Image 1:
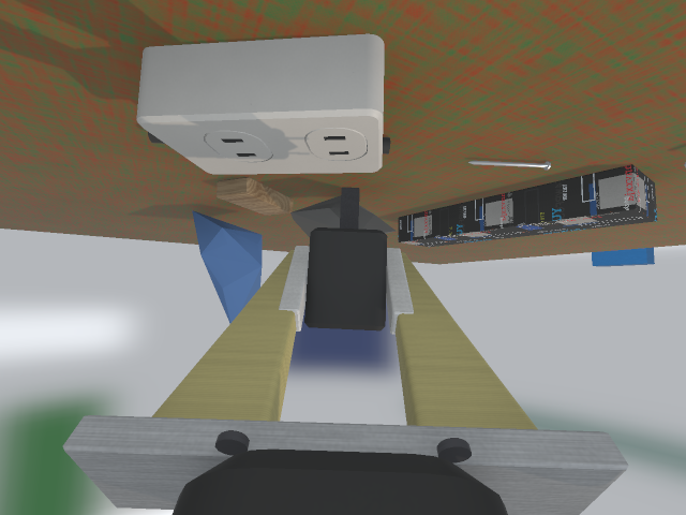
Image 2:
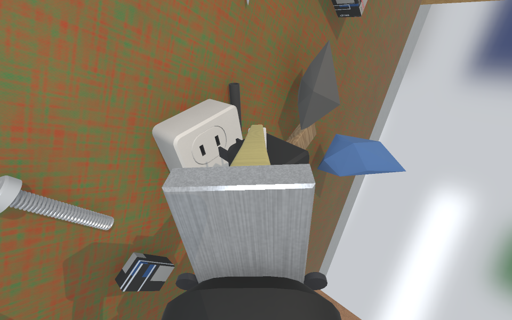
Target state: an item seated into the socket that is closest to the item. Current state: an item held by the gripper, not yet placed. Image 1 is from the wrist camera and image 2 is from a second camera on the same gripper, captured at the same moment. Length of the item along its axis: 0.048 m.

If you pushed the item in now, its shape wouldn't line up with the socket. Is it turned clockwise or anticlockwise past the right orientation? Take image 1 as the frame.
It's turned clockwise past it.
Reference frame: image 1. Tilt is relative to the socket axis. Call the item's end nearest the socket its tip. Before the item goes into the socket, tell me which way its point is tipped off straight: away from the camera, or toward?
Away
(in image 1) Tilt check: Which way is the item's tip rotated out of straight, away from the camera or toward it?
The tip is rotated 5.4° away from the camera.
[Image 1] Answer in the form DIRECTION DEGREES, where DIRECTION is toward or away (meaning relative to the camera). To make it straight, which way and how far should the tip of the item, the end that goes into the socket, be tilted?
toward 5.4
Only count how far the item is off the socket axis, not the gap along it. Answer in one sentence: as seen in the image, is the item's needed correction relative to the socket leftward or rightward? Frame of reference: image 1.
Its needed correction is leftward.
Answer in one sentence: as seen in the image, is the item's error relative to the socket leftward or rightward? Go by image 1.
Its error is rightward.
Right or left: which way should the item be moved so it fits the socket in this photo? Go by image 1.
left
